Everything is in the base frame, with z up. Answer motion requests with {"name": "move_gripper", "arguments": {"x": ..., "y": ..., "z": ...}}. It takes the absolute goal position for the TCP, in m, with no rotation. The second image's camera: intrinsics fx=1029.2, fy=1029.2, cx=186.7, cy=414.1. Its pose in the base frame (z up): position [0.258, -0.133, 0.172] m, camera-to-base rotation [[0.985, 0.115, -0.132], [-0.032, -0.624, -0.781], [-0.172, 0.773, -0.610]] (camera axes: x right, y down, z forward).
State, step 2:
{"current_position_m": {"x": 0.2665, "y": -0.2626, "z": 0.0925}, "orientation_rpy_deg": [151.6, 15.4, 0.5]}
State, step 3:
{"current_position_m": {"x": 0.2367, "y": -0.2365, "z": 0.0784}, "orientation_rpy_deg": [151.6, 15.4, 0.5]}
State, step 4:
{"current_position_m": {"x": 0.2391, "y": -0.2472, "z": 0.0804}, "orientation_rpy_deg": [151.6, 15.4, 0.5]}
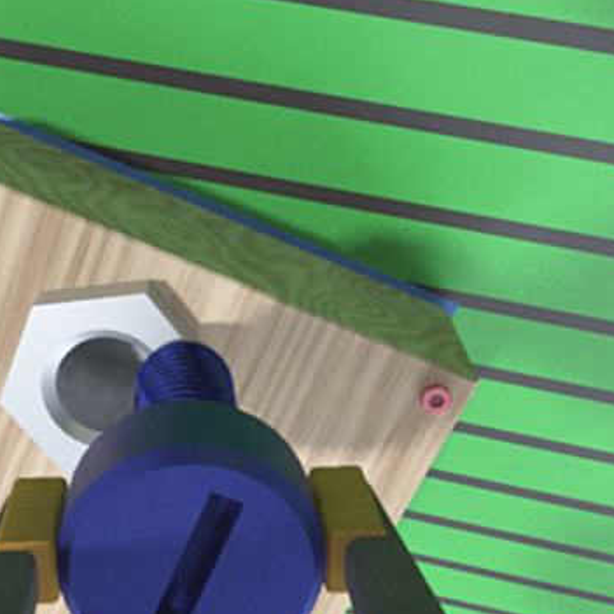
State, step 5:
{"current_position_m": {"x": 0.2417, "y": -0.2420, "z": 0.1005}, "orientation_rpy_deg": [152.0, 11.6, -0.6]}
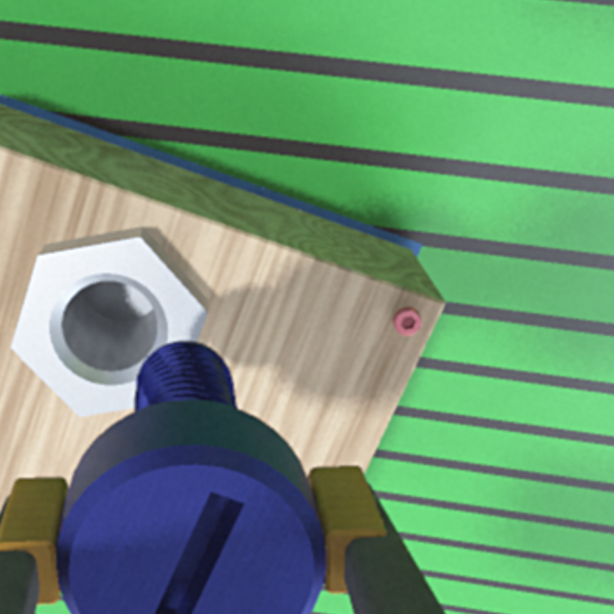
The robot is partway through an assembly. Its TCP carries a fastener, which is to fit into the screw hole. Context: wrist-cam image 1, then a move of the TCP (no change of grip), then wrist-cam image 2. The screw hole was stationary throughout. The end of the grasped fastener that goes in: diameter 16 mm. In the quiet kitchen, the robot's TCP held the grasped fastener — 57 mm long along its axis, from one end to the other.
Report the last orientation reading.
[152.0, 11.6, -0.6]
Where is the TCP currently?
{"x": 0.2417, "y": -0.2420, "z": 0.1005}
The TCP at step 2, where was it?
{"x": 0.2665, "y": -0.2626, "z": 0.0925}
